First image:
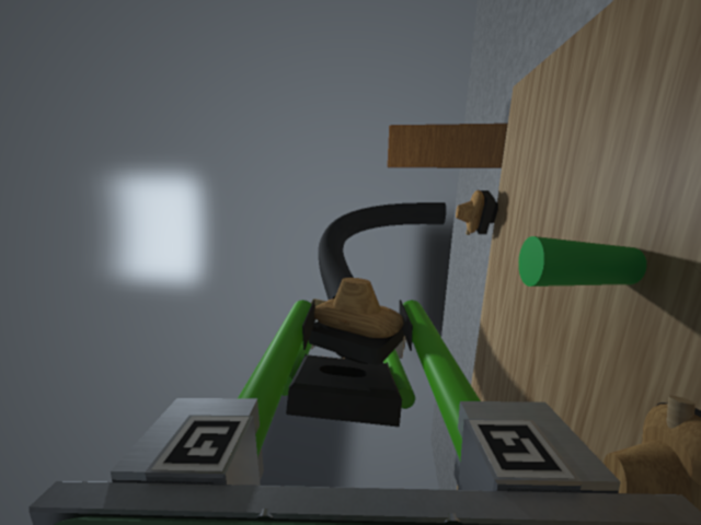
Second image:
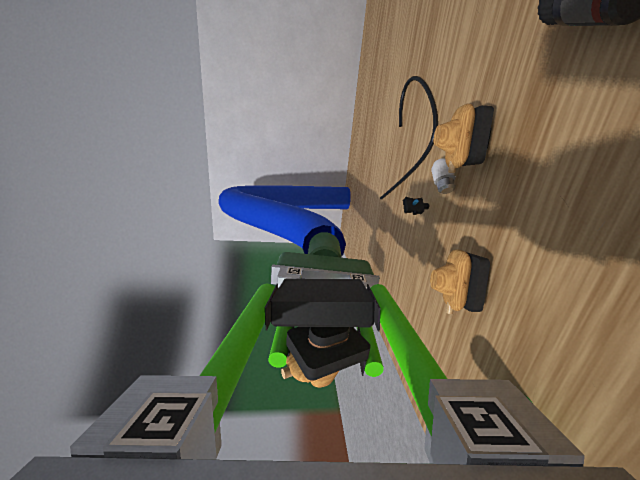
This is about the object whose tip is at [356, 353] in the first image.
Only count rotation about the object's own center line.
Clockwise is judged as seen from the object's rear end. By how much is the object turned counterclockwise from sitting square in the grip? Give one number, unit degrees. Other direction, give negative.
-30
